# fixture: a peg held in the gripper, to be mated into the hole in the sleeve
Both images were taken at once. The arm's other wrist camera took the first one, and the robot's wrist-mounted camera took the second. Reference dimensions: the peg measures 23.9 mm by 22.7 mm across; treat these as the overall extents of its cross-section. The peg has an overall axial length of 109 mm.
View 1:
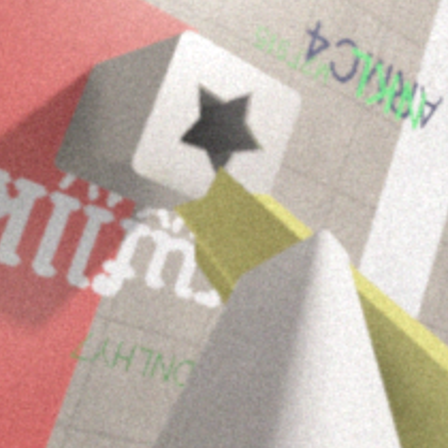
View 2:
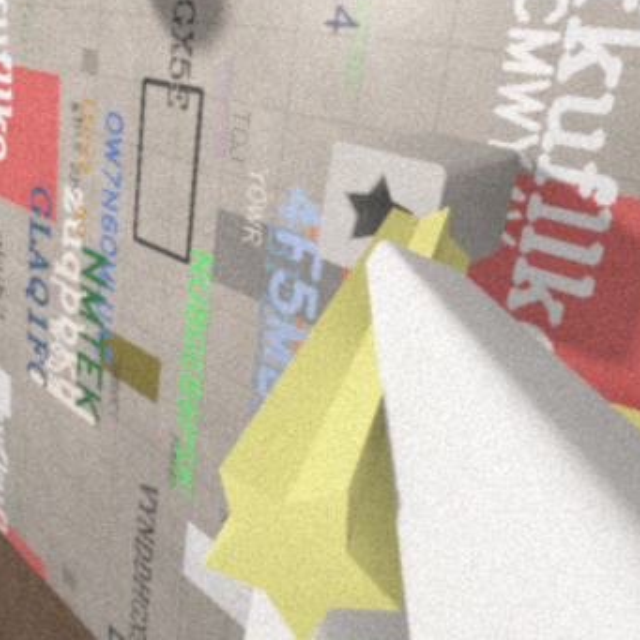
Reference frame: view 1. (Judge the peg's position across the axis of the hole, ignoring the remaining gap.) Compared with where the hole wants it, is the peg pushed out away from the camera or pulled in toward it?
Pulled in

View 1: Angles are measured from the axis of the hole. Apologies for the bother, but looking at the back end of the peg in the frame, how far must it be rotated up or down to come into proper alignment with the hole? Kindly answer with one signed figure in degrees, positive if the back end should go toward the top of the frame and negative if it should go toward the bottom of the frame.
+16°

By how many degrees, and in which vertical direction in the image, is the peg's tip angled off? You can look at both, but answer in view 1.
16° up

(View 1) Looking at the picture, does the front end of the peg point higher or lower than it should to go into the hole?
higher

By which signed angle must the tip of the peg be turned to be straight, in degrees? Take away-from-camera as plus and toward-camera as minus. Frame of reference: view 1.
-10°

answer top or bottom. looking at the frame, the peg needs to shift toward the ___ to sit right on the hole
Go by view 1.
top

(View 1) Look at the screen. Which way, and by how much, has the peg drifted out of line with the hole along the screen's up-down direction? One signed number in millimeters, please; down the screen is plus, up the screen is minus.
+21.4 mm

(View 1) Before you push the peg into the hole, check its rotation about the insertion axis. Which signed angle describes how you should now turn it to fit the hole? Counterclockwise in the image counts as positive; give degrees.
+23°

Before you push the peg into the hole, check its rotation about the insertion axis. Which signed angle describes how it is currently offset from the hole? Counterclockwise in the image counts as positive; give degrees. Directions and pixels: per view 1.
-23°

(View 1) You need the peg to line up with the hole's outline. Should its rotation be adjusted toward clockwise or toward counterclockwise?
It should be adjusted toward counterclockwise.
